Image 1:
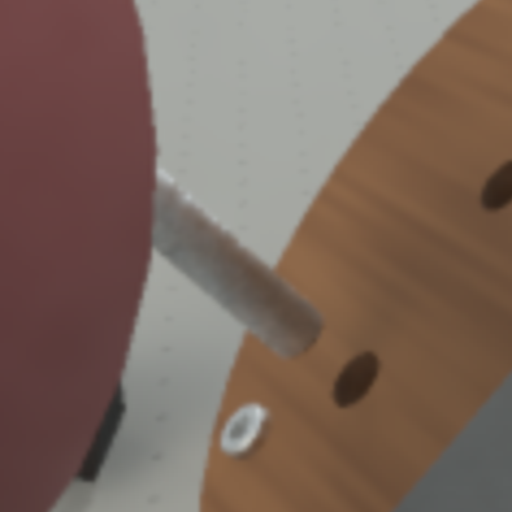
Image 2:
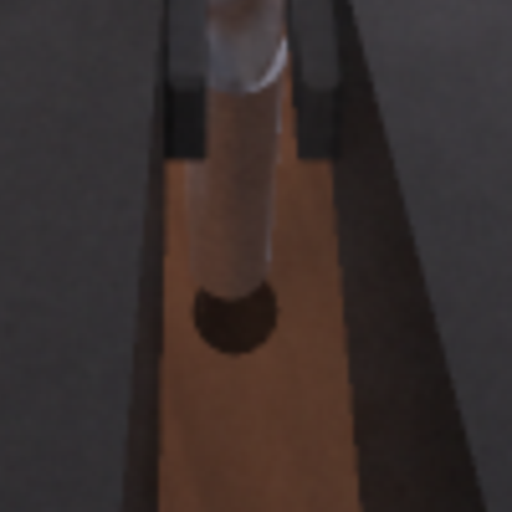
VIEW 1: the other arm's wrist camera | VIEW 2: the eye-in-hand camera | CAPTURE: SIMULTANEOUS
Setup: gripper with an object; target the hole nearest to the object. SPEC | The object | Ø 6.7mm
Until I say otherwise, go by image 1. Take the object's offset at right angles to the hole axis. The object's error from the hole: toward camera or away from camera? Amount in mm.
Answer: Away from camera, 1.4 mm.

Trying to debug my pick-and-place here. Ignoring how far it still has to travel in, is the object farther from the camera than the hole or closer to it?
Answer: Farther

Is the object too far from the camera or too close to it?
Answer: Too far from the camera, by 1.4 mm.

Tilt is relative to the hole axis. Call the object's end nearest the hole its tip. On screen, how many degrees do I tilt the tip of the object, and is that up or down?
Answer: 6°, up

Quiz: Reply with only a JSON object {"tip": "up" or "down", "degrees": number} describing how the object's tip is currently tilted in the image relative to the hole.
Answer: {"tip": "down", "degrees": 6}

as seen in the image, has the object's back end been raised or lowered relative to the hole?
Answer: it's been raised.

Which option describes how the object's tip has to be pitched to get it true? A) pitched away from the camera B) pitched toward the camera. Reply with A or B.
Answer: A
